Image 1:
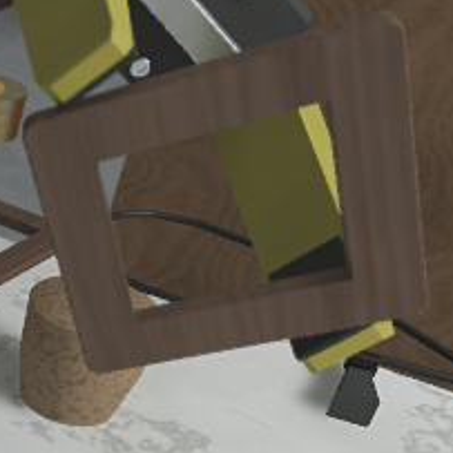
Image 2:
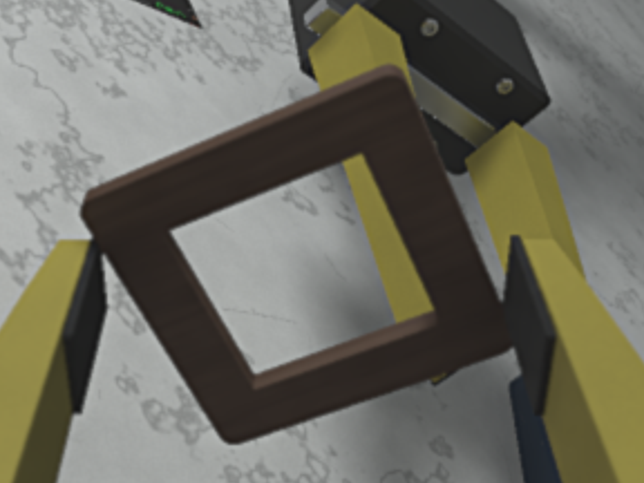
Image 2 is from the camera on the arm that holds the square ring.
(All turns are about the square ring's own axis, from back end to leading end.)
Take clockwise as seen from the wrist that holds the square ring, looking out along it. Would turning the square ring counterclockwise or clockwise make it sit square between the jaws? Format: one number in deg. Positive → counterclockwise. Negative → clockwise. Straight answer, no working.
-25
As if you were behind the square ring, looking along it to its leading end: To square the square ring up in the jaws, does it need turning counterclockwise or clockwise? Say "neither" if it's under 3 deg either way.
Clockwise
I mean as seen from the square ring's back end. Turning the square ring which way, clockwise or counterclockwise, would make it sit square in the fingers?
Clockwise
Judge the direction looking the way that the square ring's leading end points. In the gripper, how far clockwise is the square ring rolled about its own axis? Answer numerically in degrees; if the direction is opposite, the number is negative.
-25
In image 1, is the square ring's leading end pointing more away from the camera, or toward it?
Toward
